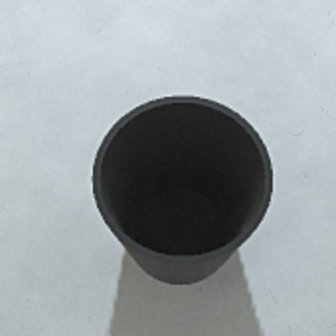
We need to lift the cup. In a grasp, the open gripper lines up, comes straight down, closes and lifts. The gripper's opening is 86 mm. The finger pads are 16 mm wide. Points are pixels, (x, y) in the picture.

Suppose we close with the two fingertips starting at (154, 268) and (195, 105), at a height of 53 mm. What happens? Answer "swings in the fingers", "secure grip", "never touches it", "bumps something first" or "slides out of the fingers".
bumps something first
